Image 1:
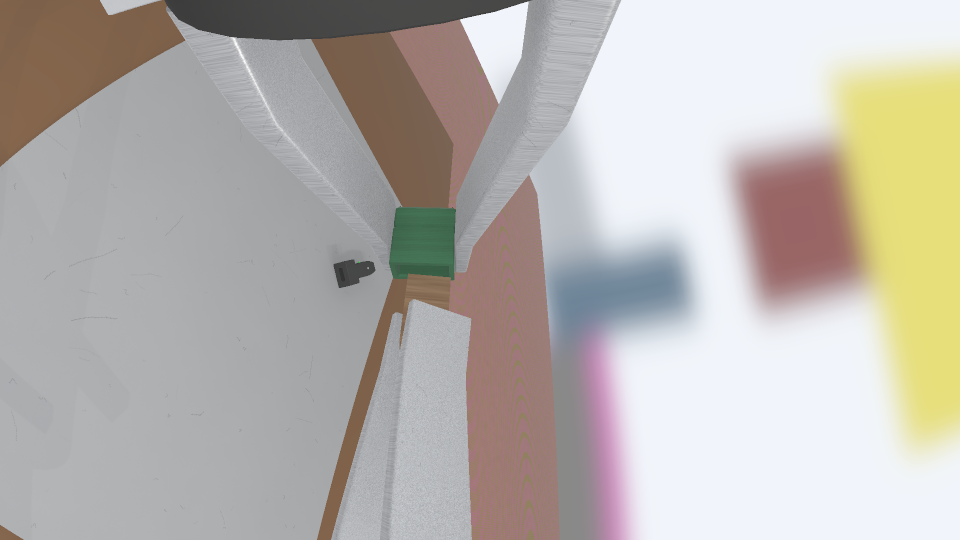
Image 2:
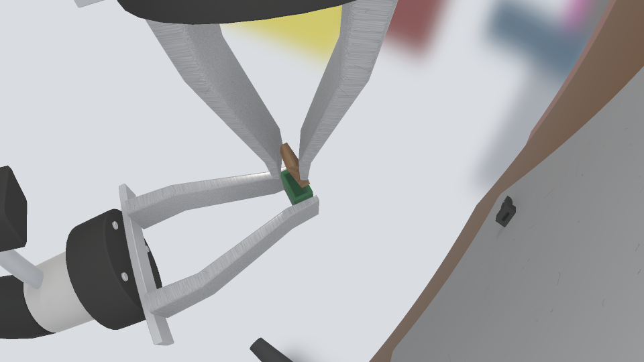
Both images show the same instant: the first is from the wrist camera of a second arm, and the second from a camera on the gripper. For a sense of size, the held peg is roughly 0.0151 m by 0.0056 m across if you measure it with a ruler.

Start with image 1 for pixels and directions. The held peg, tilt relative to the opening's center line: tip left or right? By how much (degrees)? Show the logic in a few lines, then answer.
Tip at x=429, y=280
10 mm back along its center line: x=426, y=303
If it were straight, that would be at x=427, y=306
The difference has a component of 0.7 px left
At about 2.9 px/mm, that's 0.7 / 2.9 = 0.2 mm
Its tail end leans asin(0.2 / 10) = 1° that way, so its tip points right
Final answer: 1 deg right
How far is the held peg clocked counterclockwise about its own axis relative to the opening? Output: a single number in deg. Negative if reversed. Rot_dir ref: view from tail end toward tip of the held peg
-5
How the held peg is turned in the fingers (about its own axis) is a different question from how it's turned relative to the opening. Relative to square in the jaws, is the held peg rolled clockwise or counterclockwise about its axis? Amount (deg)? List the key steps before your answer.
Across its tip, its midline runs from x=408, y=278 to x=450, y=282
Square in the fingers, that would run from x=410, y=273 to x=447, y=287
So it's rolled about 24° counterclockwise
Final answer: 24 deg counterclockwise
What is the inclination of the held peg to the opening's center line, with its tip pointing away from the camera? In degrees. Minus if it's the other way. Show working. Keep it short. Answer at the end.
If it were straight, the held peg would be seen about 64° from end-on
It's seen about 51° from end-on
Its tail end leans 64 - 51 = 13° towards the camera, so its tip points away from the camera
Final answer: +13
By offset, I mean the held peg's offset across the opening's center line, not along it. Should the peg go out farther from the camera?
No
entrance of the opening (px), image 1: x=422, y=271
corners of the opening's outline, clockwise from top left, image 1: x=396, y=265, x=446, y=267, x=447, y=277, x=399, y=275
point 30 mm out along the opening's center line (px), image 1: x=416, y=354
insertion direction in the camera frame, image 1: [0.01, -0.89, 0.46]
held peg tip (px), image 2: x=301, y=175
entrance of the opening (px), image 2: x=295, y=182
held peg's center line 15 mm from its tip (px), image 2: x=293, y=165
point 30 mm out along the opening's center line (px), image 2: x=290, y=155
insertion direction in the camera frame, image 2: [0.03, 0.48, 0.88]
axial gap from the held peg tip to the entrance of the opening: 0.9 mm
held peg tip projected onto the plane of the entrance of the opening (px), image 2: x=301, y=176
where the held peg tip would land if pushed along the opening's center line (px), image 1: x=429, y=278
